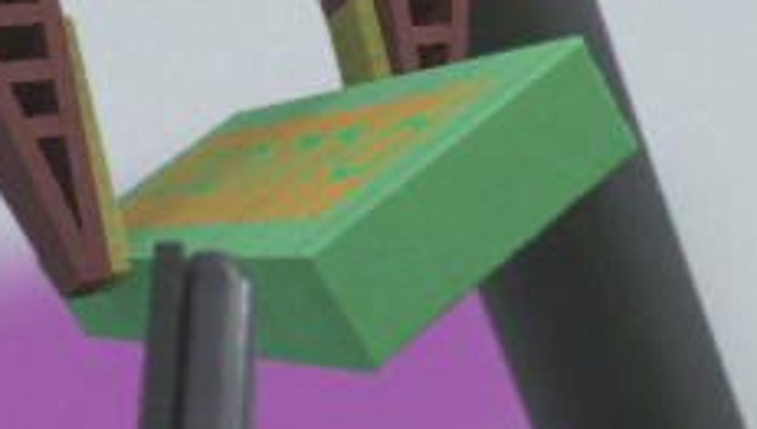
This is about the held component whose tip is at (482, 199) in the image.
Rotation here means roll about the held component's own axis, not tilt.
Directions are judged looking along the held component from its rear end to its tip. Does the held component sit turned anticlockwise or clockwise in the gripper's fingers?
clockwise

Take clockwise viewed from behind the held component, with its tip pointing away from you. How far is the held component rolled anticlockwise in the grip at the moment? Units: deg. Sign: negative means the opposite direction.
-27

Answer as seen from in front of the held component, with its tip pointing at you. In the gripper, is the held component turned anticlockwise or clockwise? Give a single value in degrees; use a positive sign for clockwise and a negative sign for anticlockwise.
-27

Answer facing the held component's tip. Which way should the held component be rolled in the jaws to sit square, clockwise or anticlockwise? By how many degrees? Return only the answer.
clockwise, 27°
